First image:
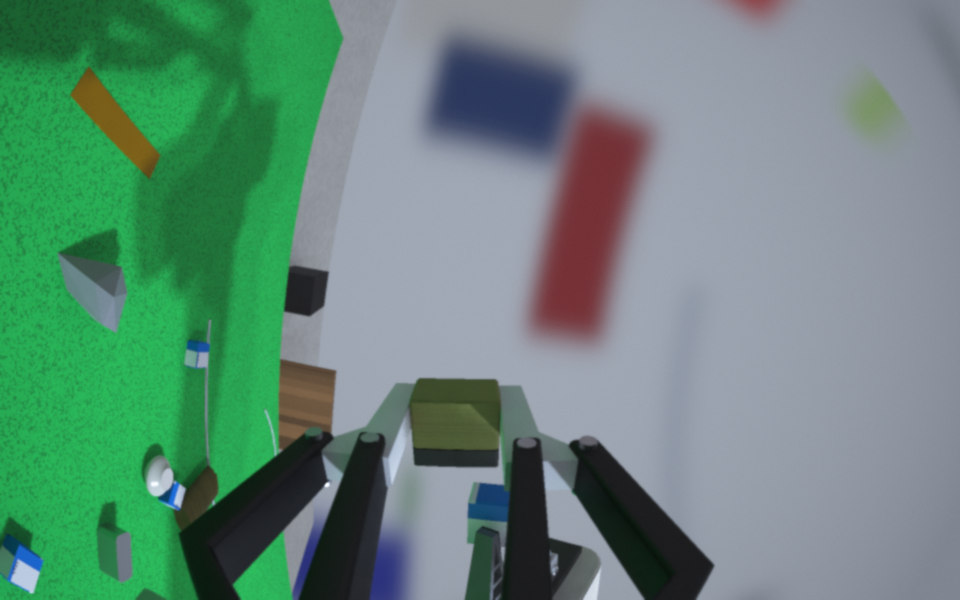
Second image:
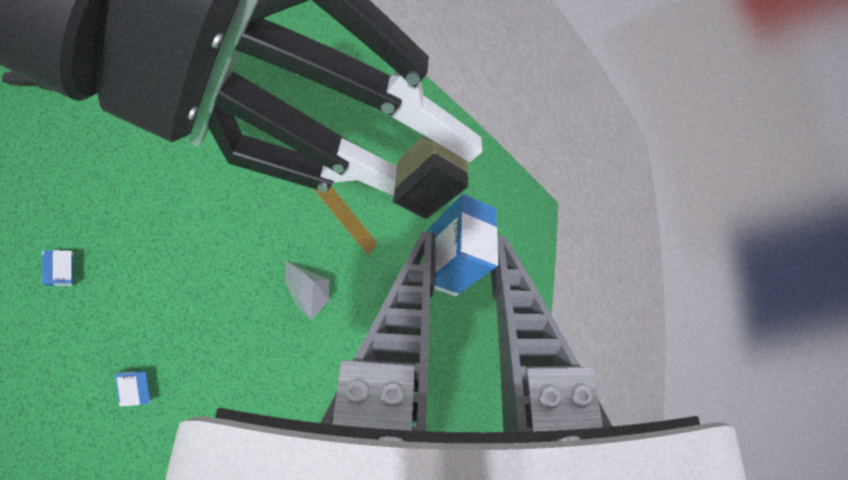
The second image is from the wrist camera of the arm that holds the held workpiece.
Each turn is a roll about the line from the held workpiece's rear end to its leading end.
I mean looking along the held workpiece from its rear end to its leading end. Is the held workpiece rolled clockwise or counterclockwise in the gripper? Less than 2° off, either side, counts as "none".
clockwise
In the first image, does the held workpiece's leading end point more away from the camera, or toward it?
toward
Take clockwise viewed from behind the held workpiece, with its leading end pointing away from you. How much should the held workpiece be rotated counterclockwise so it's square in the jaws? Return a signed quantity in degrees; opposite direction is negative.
27
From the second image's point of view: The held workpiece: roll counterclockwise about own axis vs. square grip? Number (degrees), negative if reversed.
-27
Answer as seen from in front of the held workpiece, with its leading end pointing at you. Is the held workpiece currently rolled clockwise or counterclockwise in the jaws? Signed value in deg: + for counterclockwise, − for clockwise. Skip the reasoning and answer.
27
